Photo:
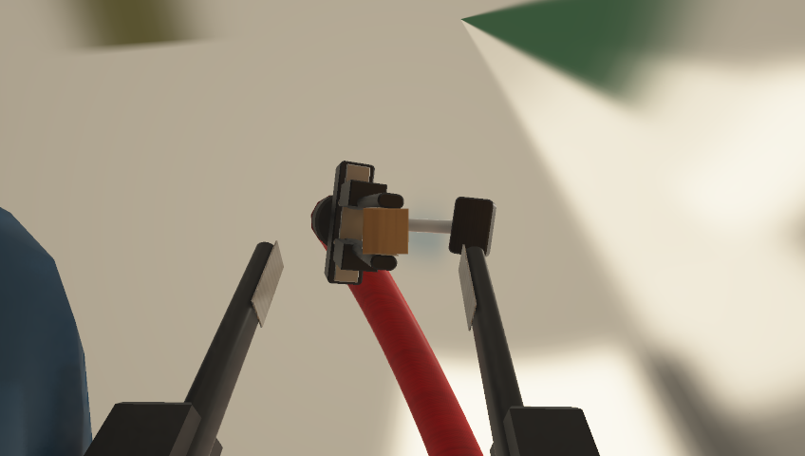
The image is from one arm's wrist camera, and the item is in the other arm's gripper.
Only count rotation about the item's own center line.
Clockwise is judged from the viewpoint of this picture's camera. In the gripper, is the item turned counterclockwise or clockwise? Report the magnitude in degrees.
6 degrees counterclockwise
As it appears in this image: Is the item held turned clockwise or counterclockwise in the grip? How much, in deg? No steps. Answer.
6 degrees counterclockwise
